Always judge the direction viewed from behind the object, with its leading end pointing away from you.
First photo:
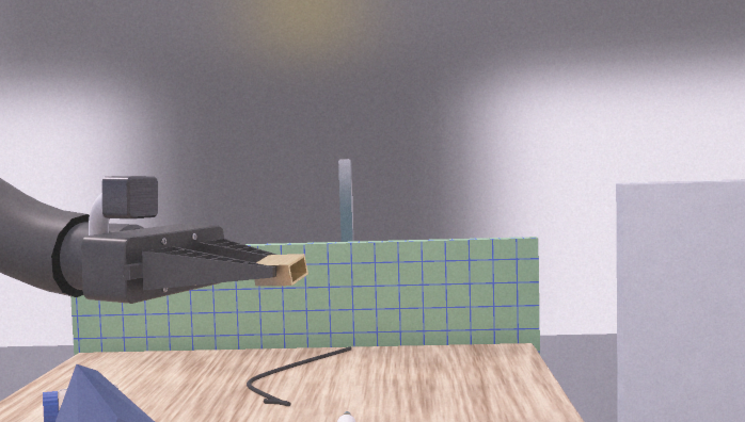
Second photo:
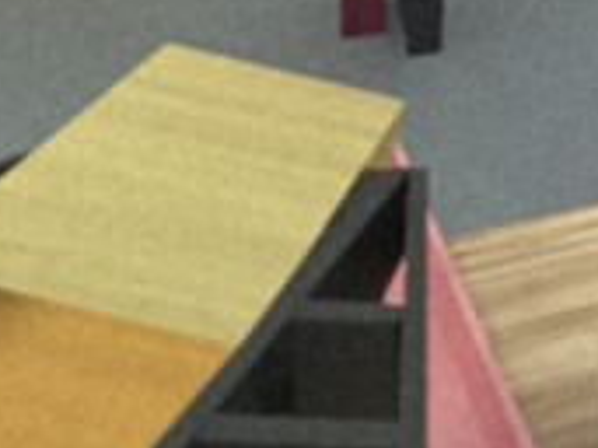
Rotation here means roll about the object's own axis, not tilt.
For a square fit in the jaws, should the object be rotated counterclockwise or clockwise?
counterclockwise
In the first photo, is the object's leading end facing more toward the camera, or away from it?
toward
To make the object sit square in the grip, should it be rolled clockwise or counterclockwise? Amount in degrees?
12° counterclockwise
